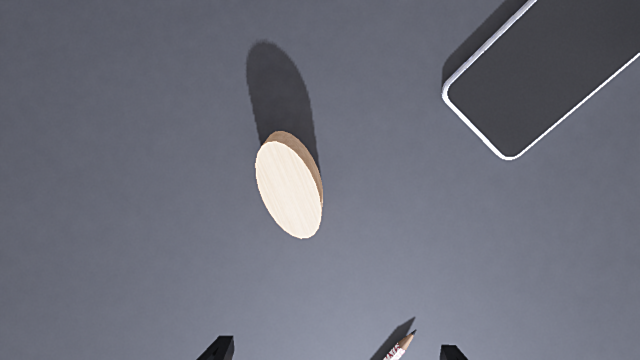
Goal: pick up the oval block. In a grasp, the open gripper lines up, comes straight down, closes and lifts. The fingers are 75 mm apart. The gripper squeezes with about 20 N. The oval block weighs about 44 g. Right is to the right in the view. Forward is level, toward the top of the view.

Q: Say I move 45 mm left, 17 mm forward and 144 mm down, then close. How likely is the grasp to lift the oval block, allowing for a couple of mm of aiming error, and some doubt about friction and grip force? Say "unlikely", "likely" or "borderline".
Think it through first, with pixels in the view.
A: Open fingertips: (223, 169) and (328, 172)
Their height above the table: 26 mm
Way in: clear.
The fingers overlap it by 4 mm from their tips.
Width at the pads: 39 mm
Once gripped, the pads press on it about 15° from head-on.
Weight: about 44 g
Center of mass: (291, 184), 14 mm horizontally from the middle of where it's gripped
The pads can hold that.
Answer: likely

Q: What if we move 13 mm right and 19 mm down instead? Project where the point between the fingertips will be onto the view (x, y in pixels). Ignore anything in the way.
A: (369, 313)
